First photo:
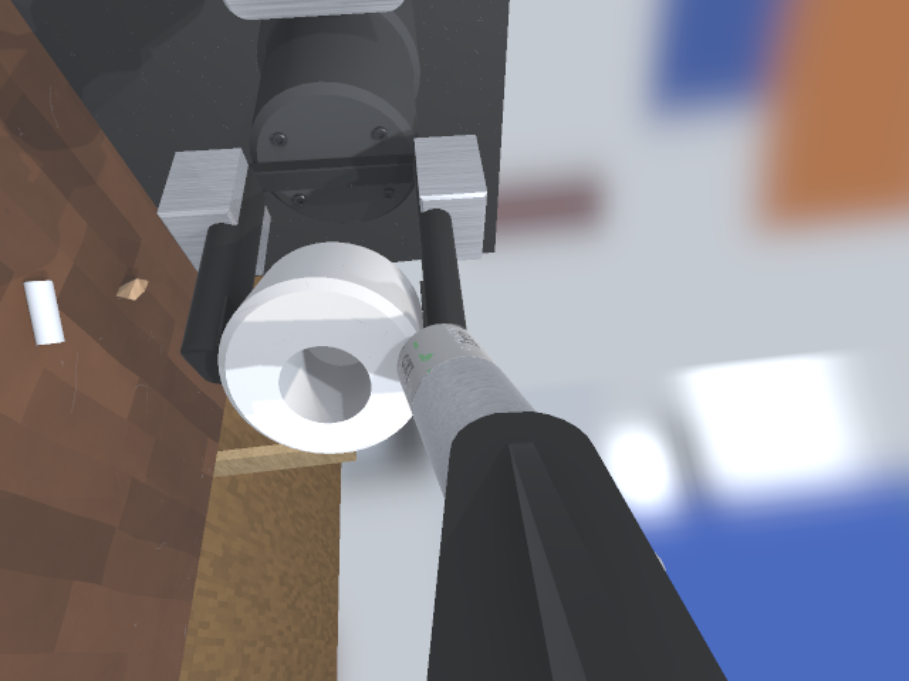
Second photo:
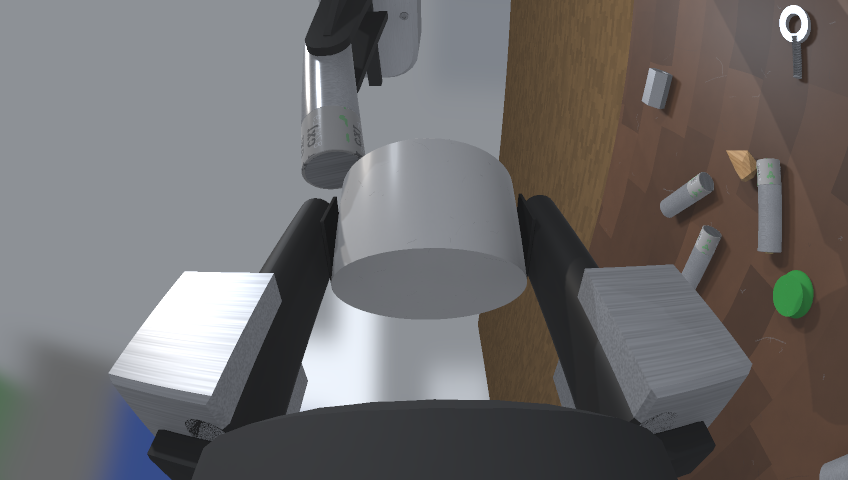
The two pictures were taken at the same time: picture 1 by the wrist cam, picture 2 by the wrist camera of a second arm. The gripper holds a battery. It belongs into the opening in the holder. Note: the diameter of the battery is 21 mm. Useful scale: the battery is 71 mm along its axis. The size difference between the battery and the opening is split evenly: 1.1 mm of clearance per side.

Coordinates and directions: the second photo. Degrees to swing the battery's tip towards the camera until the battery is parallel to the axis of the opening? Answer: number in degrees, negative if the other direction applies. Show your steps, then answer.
Tip at (334, 171)
50 mm back along its center line: (328, 73)
If it were straight, that would be at (352, 76)
The difference has a component of 3.1 px towards the camera
At about 1.95 px/mm, that's 3.1 / 1.95 = 1.6 mm
Its back end leans asin(1.6 / 50) = 2° that way, so its tip points away from the camera
Final answer: +2

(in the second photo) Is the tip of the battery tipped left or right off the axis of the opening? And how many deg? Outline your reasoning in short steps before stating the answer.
Tip at (334, 171)
50 mm back along its center line: (328, 73)
If it were straight, that would be at (352, 76)
The difference has a component of 23.6 px left
At about 2.46 px/mm, that's 23.6 / 2.46 = 9.6 mm
Its back end leans asin(9.6 / 50) = 11° that way, so its tip points right
Final answer: 11 degrees right

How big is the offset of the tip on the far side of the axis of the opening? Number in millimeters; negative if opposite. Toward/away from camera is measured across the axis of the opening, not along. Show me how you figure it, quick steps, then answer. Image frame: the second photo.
The second photo: tip at (334, 171), opening at (427, 195)
The first photo: tip at (439, 363), opening at (325, 386)
Let g be the gap along the axis, d the offset away from the second photo's camera, and s the offset to the right in the second photo
s ≈ -30.0 mm
In the second photo it looks 8.4 mm out along the axis: 0.82 g - 0.57 d - 0.09 s = 8.4
In the first photo it looks -11.6 mm out along the axis: 0.55 g + 0.72 d + 0.43 s = -11.6
Solving: g = 5.4 mm, d = -2.3 mm
Final answer: -2.3

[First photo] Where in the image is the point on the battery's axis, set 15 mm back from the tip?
(456, 392)

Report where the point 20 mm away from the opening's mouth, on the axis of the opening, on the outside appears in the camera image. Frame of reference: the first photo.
(312, 434)

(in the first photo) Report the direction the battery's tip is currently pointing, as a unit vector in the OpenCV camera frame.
[-0.27, -0.37, 0.89]

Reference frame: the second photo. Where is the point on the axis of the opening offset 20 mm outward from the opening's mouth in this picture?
(426, 148)

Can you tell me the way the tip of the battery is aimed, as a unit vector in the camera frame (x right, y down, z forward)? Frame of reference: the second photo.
[0.19, 0.89, -0.42]

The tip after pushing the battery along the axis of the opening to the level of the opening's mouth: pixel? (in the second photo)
(332, 185)

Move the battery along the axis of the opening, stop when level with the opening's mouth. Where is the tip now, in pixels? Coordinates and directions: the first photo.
(438, 353)

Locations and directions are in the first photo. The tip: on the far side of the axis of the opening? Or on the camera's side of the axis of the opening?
Camera's side

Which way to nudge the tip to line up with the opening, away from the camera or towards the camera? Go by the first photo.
Away

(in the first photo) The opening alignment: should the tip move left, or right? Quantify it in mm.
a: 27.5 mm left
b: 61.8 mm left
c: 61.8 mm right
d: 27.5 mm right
a
